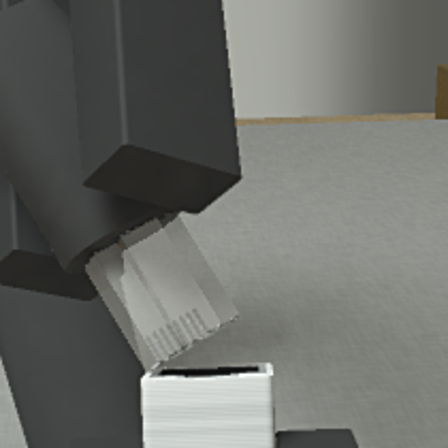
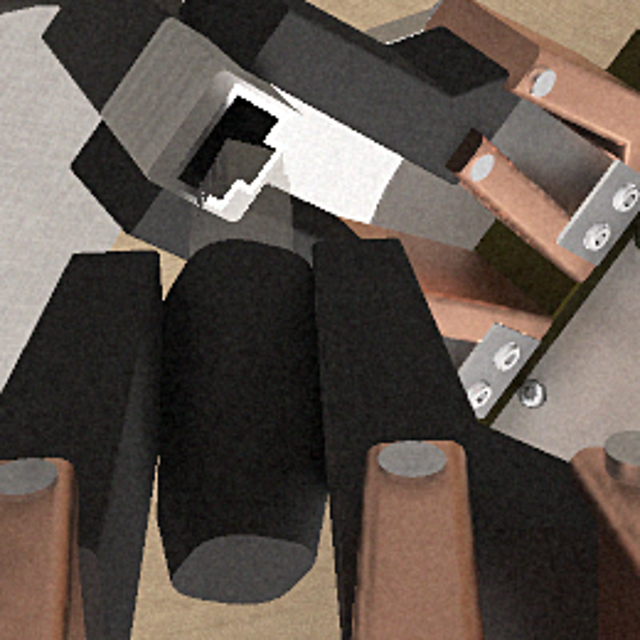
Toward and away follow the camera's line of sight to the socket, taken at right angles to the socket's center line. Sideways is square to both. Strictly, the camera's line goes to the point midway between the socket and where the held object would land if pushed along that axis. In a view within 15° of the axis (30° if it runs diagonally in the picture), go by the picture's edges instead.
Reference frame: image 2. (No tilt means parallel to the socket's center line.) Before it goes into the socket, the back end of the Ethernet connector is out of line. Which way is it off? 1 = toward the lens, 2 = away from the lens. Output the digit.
2
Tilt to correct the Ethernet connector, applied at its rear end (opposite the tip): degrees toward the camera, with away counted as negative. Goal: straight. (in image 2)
3°
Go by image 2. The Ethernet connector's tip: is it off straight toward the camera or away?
Toward, by 3°.
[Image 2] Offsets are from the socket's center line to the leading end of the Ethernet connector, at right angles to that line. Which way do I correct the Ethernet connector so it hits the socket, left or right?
right
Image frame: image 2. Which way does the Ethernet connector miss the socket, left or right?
left
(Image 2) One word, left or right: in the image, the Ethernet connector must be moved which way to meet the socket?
right
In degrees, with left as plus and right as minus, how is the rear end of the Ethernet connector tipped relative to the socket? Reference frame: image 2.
+30°
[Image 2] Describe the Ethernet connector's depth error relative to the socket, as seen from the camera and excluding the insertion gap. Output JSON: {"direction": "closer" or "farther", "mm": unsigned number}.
{"direction": "farther", "mm": 1.0}
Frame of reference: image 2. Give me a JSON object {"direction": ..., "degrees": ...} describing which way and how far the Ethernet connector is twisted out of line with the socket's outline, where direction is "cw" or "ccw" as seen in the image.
{"direction": "ccw", "degrees": 21}
